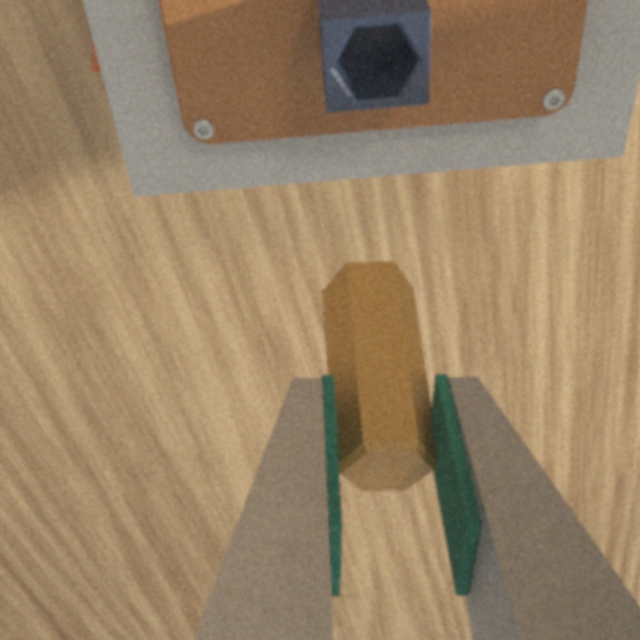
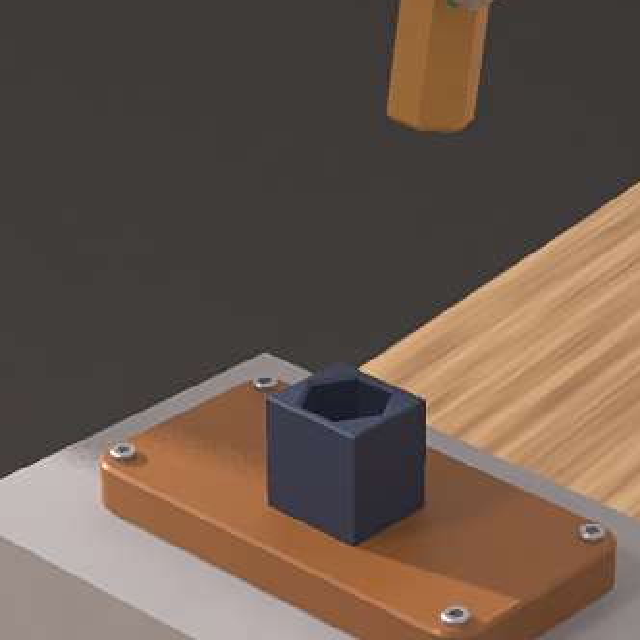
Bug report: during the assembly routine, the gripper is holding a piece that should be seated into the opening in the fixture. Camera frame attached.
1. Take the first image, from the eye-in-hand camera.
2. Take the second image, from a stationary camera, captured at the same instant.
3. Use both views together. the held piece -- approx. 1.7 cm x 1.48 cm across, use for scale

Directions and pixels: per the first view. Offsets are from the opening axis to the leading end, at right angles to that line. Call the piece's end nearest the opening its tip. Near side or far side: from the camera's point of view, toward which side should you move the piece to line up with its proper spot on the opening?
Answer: Near side
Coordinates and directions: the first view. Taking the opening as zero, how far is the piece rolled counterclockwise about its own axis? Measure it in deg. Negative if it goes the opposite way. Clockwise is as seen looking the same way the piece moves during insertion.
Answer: -4.4
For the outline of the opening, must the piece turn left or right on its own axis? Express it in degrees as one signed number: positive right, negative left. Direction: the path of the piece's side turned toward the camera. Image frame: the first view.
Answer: -4.4
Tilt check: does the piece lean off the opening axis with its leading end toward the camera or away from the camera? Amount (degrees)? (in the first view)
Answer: Toward, 9.6 degrees
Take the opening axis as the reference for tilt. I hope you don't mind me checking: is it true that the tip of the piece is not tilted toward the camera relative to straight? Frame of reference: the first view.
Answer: No
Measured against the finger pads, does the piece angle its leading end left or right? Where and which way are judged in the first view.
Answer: Left
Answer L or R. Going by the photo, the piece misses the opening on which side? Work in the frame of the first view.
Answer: L
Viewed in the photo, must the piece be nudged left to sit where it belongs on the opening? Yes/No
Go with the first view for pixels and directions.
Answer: No
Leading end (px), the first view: (367, 285)
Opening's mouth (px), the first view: (376, 65)
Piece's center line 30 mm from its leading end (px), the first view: (382, 420)
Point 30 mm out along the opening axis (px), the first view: (389, 134)
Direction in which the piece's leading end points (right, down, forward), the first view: [-0.04, -0.82, 0.57]
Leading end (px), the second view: (429, 121)
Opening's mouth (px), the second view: (346, 397)
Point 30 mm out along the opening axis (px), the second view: (346, 259)
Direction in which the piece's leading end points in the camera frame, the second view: [-0.14, 0.94, 0.32]
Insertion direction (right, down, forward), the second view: [-0.05, 0.89, 0.45]
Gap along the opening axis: 55.5 mm
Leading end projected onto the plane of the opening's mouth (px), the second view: (426, 379)
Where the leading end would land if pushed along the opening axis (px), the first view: (349, 135)
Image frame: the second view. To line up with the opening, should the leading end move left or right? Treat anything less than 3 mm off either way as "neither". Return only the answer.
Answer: Left
